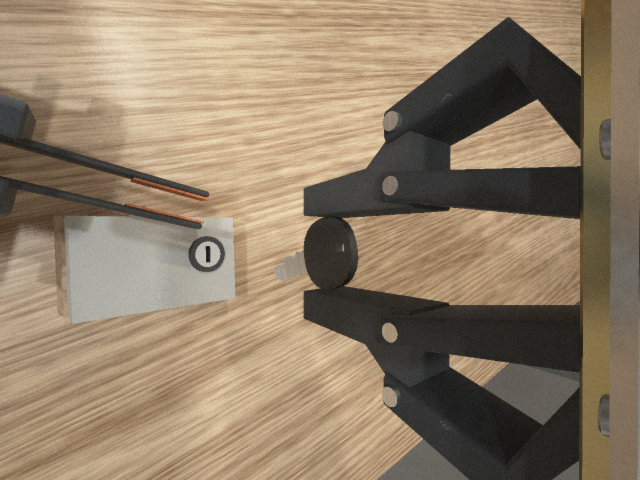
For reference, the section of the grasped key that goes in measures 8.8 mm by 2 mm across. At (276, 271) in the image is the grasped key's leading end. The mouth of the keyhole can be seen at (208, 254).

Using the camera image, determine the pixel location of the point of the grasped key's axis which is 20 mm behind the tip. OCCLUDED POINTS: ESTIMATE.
(305, 261)
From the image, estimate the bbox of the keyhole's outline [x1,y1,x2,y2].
[205, 245, 210, 262]
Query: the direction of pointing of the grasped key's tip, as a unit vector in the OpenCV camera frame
[-0.62, 0.25, 0.74]
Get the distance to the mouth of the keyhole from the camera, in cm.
20.7 cm
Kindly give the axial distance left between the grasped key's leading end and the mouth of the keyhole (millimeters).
75
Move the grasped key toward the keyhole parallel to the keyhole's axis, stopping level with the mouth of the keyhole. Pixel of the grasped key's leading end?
(205, 261)
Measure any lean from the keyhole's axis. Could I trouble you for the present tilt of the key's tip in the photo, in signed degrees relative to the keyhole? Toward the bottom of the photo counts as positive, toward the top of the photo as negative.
+15°
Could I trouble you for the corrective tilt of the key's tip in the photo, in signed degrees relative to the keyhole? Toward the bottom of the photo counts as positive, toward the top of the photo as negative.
-15°
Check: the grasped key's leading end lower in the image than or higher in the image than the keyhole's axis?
Lower
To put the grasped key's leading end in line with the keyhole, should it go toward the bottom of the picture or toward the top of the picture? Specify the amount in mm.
4 mm up
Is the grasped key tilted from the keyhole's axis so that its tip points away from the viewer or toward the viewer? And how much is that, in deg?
2° away
